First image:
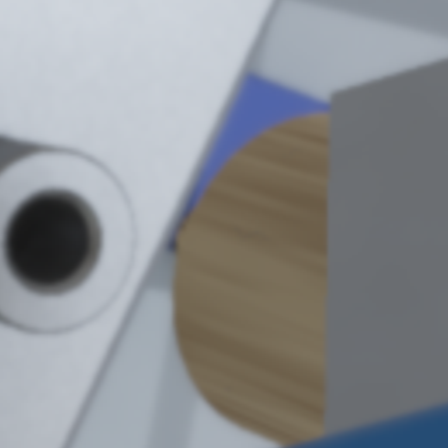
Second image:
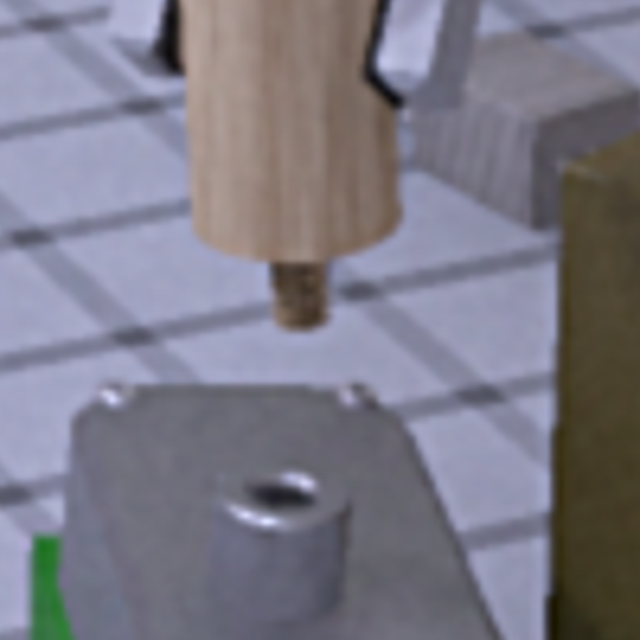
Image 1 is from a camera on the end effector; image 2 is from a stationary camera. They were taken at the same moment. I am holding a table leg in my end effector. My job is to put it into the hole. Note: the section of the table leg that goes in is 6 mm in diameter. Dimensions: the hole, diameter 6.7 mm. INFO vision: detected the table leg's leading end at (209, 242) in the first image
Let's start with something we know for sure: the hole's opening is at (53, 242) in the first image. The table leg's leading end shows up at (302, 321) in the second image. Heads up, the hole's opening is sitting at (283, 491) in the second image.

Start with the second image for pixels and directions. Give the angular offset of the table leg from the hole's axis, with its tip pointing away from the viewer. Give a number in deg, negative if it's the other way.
0
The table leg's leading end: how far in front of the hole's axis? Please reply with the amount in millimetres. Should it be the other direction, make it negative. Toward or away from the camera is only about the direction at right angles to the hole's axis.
3
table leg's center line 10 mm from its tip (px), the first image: (300, 274)
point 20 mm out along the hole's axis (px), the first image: (183, 277)
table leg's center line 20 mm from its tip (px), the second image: (292, 135)
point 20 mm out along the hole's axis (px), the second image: (301, 312)
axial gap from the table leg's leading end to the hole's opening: 20 mm
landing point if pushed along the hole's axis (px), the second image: (284, 504)
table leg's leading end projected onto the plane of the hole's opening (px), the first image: (75, 210)
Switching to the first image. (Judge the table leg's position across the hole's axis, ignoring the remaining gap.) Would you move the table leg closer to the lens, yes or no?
Yes
